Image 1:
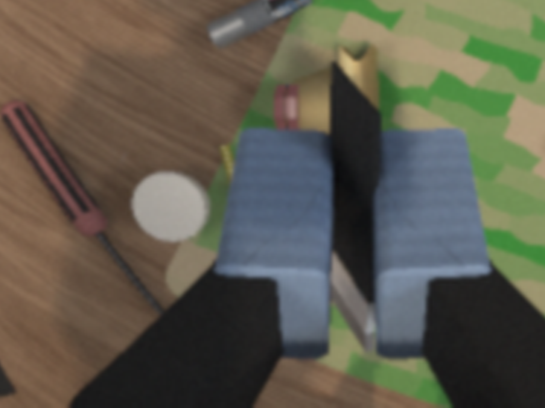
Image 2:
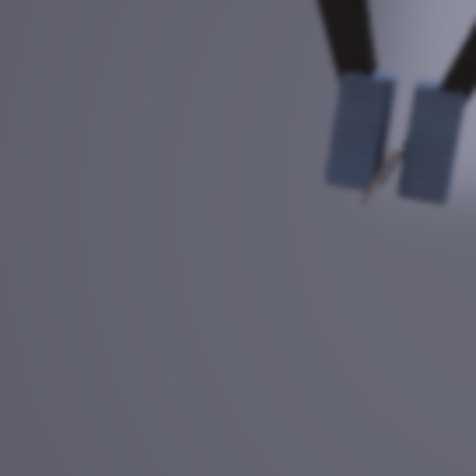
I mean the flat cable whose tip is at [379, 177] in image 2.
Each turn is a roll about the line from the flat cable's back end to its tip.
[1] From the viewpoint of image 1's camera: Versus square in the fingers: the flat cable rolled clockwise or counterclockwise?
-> Counterclockwise
